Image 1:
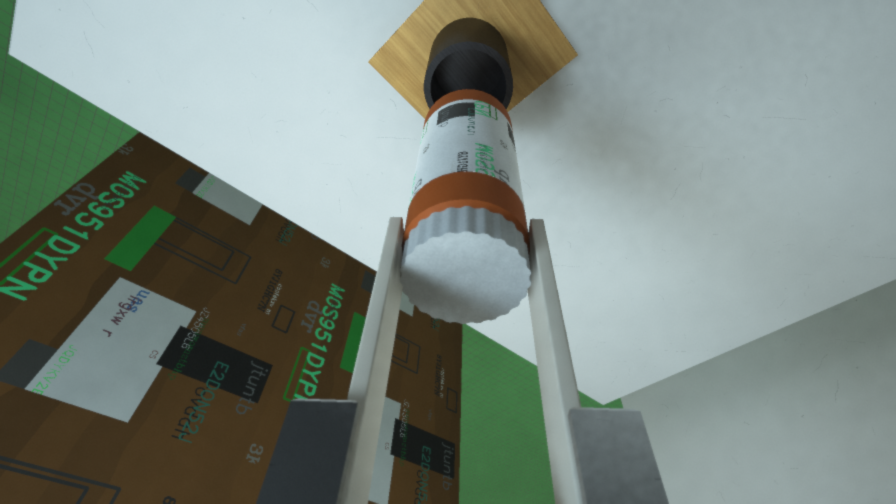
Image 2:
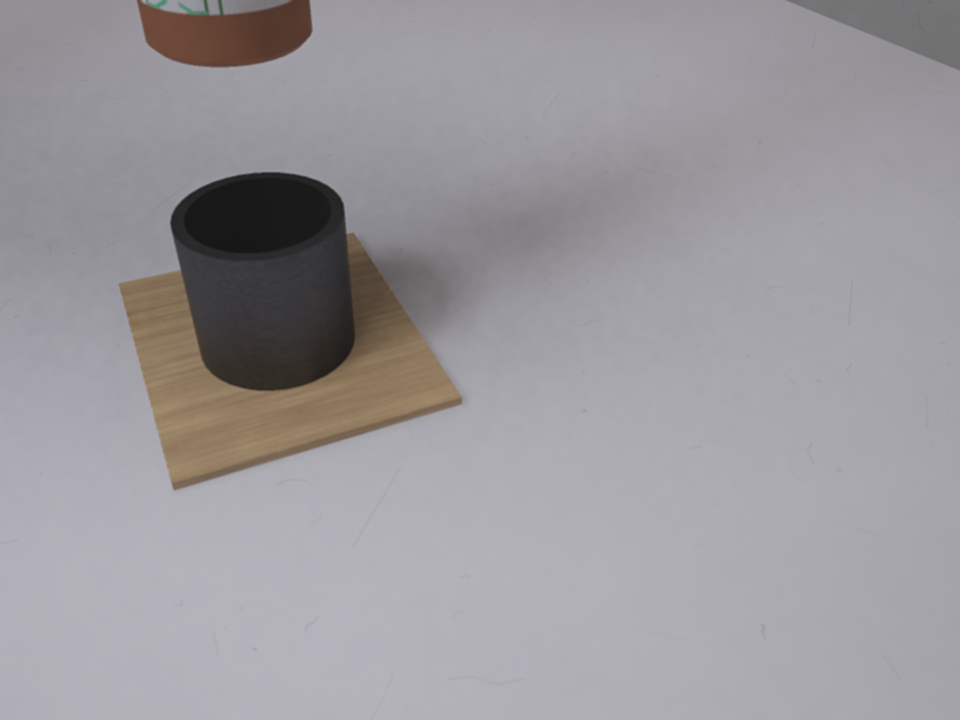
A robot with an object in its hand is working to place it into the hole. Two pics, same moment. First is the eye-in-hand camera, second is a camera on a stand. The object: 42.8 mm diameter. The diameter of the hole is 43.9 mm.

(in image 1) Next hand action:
It's lined up and straight, so push it straight in.
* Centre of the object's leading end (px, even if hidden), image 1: (467, 131)
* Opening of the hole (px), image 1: (468, 89)
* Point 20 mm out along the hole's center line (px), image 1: (467, 103)
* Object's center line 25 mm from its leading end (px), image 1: (467, 157)
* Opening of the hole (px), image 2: (258, 213)
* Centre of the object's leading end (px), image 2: (231, 38)
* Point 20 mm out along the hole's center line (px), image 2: (249, 152)
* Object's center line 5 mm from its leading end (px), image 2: (228, 19)
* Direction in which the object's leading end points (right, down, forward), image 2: [-0.03, 0.76, 0.65]
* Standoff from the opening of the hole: 52.9 mm
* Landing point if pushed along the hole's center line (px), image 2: (258, 213)
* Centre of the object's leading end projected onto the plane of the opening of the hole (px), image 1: (468, 89)
